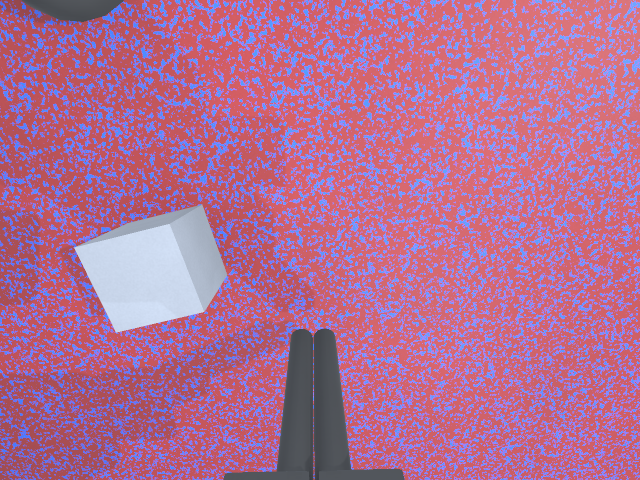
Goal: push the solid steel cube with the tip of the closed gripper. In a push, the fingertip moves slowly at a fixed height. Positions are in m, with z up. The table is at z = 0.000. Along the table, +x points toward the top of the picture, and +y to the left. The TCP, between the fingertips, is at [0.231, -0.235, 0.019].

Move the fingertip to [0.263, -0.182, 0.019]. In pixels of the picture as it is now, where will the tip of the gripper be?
[172, 271]

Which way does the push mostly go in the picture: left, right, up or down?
left

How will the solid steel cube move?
It slides along with almost no turn.

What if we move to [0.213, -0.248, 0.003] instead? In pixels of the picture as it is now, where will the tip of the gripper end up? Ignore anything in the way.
[338, 353]

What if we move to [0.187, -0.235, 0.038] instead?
[314, 467]

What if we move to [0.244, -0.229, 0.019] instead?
[297, 314]

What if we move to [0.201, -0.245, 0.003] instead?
[332, 375]

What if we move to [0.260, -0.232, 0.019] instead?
[302, 275]
